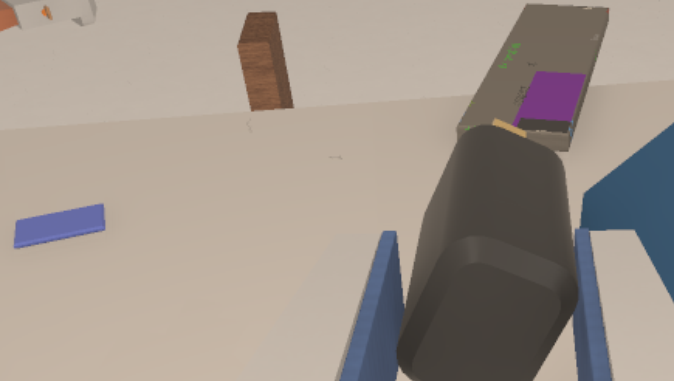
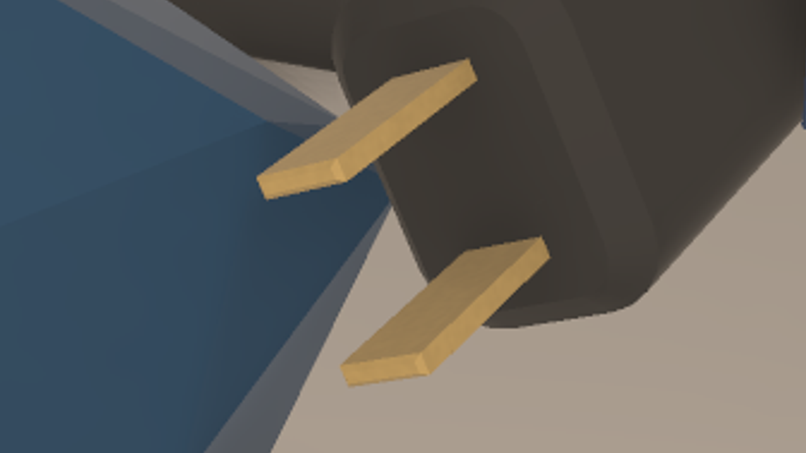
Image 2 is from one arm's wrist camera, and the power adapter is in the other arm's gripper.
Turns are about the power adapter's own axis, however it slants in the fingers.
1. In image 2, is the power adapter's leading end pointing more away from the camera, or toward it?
Toward
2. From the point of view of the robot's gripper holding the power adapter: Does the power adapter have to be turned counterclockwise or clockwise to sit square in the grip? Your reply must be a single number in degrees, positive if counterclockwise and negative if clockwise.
26
